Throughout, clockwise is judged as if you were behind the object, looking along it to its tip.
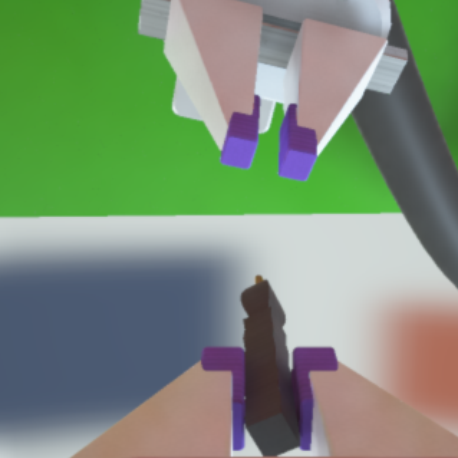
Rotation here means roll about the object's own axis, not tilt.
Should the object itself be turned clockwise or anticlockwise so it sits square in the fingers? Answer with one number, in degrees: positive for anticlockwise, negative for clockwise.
-27.0
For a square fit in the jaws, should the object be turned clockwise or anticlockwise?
Clockwise
